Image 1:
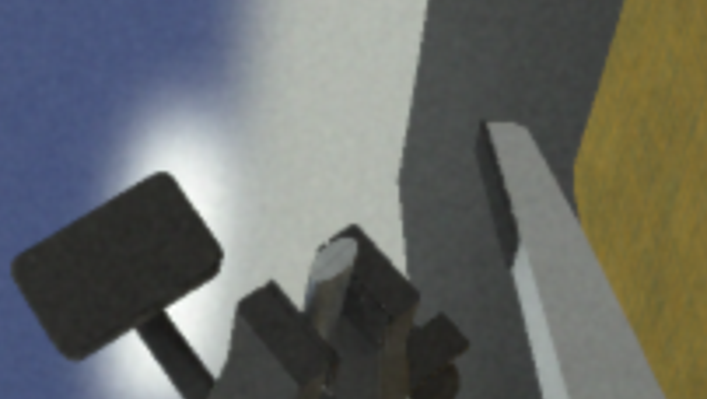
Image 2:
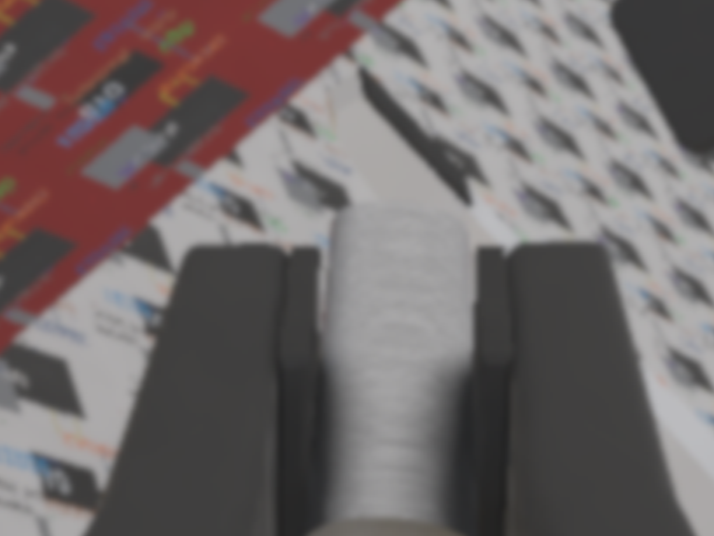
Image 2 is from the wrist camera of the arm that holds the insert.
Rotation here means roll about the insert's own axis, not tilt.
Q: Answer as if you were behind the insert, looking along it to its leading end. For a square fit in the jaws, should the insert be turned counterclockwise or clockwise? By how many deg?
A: 7° counterclockwise
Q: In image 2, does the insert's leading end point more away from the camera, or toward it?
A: away
